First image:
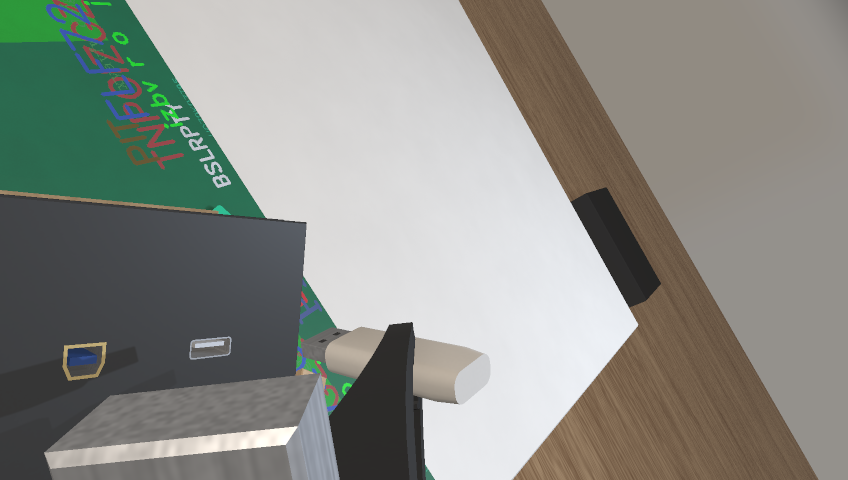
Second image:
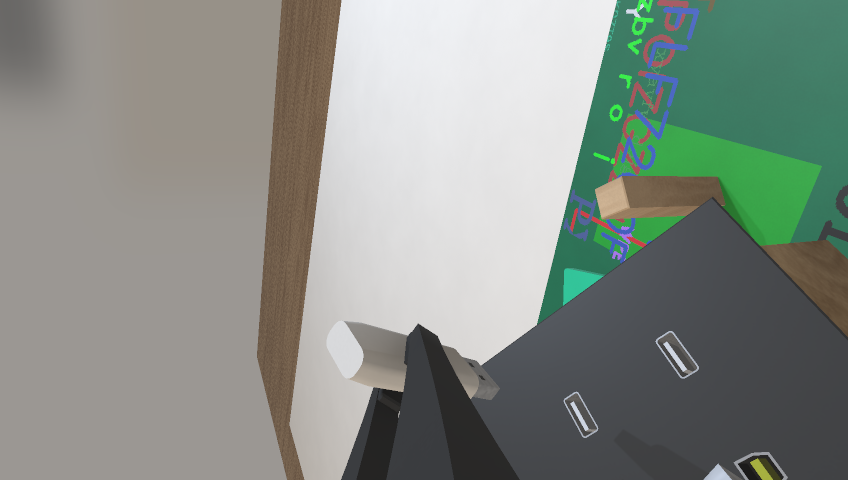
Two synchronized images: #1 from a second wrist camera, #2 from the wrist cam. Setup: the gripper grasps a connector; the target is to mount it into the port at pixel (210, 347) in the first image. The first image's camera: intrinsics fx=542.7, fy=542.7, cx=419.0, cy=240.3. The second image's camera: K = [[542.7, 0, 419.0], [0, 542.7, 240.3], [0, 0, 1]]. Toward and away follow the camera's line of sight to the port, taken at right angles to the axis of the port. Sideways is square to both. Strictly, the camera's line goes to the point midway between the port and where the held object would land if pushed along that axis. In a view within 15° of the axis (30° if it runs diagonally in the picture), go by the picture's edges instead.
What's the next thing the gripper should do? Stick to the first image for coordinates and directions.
Roll the connector 17° clockwise, as seen from its rear end. Move the connector 11.1 mm down in the image and 9.1 mm toward the camera. Then guide it straight in.
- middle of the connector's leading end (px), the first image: (317, 341)
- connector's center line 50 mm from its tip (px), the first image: (462, 375)
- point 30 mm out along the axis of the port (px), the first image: (265, 367)
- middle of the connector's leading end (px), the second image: (483, 380)
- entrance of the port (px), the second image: (580, 414)
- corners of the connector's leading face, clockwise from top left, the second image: (476, 360), (500, 388), (491, 400), (467, 371)
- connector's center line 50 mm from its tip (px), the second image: (353, 350)
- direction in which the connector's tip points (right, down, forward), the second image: [0.67, 0.31, 0.68]
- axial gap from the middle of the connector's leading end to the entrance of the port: 36.6 mm
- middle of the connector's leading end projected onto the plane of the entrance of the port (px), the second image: (544, 391)
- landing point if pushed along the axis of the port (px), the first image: (248, 322)
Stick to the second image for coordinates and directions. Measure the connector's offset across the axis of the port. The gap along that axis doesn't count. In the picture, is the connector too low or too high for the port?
It's too high in the picture.
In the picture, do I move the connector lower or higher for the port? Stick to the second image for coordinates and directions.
Move it lower in the picture.
